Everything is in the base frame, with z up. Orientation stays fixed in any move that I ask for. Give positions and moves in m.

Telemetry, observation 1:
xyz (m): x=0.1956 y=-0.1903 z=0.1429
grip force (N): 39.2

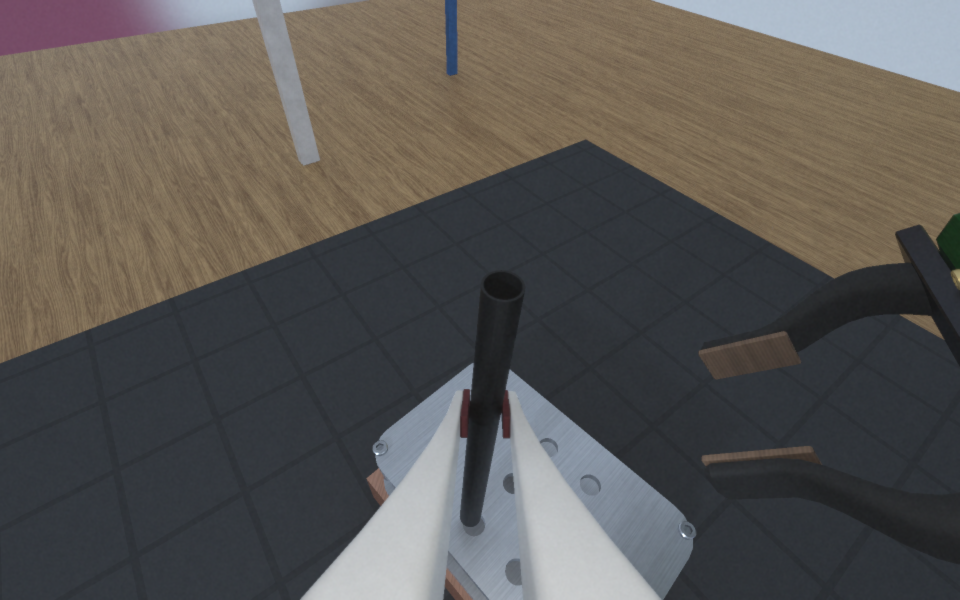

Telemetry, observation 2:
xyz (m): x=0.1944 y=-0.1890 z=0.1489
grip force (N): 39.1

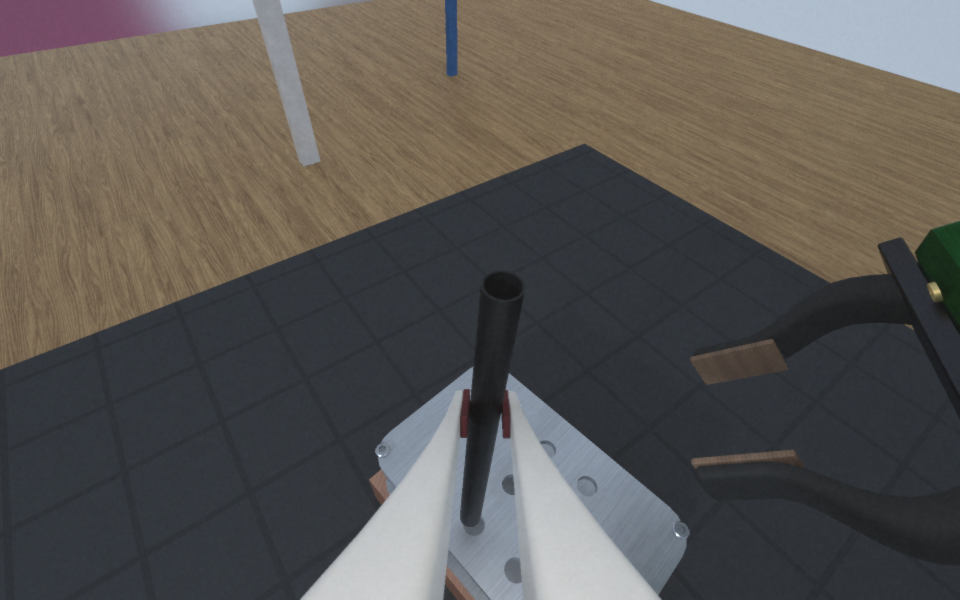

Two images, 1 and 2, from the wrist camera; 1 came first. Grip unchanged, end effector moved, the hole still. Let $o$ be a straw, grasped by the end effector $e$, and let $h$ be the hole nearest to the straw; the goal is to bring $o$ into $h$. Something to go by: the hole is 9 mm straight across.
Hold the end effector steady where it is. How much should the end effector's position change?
x=0.0000 y=0.0000 z=0.0000
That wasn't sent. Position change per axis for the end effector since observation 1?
x=-0.0012 y=0.0013 z=0.0060
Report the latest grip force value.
39.1 N
